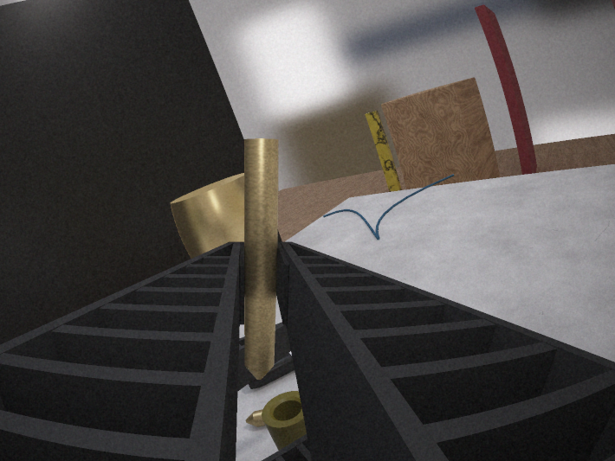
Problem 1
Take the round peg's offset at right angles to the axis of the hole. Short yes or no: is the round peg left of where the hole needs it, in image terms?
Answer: Yes
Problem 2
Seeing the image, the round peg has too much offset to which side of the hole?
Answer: The left
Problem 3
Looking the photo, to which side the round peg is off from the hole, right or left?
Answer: Left
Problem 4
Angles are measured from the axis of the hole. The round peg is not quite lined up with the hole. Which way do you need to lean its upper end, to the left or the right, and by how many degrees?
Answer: To the left, 21°
